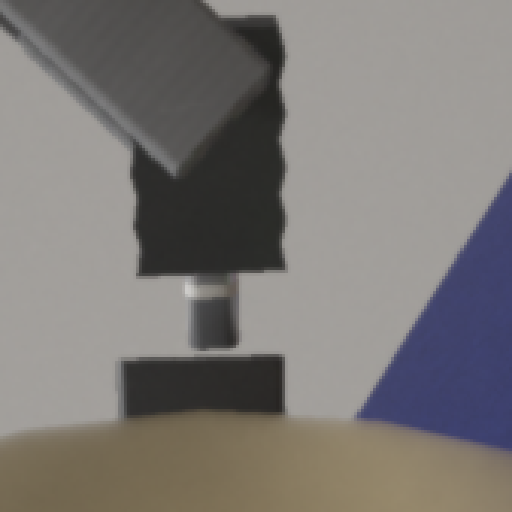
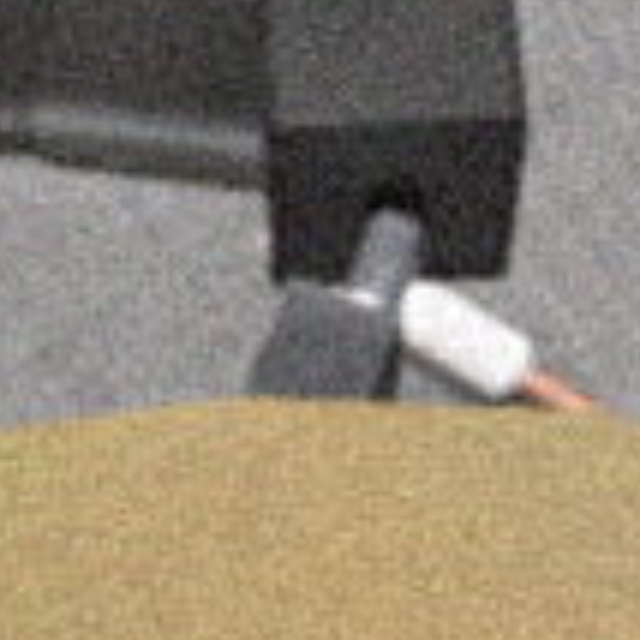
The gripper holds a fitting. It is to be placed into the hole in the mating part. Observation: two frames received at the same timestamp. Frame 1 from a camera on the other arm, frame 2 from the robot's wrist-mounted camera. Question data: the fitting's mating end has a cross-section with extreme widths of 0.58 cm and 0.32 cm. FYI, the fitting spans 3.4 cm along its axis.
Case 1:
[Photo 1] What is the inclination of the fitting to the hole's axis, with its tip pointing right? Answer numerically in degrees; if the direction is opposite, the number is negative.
1
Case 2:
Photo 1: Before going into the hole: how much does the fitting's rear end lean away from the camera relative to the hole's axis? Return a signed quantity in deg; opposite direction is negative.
-23
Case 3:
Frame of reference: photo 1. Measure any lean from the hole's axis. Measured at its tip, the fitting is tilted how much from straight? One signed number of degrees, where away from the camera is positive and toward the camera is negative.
+23°
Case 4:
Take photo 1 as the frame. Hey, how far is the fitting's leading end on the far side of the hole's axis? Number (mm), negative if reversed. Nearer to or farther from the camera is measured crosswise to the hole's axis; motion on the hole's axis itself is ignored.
0.2
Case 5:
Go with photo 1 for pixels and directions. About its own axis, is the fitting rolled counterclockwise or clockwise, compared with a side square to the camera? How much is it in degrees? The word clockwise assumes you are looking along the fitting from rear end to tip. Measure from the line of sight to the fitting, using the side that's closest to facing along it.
0 deg
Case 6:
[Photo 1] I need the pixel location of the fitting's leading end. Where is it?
(214, 344)
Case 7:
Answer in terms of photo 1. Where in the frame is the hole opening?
(200, 357)
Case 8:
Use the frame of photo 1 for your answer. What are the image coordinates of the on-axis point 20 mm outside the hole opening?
(195, 171)
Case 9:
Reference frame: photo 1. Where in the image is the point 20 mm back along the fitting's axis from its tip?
(207, 163)
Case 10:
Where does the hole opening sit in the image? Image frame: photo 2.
(393, 207)
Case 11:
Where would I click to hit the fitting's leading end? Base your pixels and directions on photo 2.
(397, 240)
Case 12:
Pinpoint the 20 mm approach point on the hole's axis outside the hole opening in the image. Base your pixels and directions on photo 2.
(418, 505)
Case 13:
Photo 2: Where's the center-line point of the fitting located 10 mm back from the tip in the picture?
(340, 374)
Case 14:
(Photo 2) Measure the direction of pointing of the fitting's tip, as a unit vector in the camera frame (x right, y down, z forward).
[0.37, -0.82, 0.43]
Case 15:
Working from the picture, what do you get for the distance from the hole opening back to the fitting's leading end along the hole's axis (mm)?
1.3 mm
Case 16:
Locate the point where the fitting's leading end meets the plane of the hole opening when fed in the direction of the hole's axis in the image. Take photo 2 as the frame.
(396, 221)
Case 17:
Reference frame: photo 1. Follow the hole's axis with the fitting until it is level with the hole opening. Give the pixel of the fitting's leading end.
(214, 357)
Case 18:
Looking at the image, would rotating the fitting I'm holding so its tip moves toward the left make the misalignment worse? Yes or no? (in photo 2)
No
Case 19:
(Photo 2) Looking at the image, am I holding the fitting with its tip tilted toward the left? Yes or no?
No
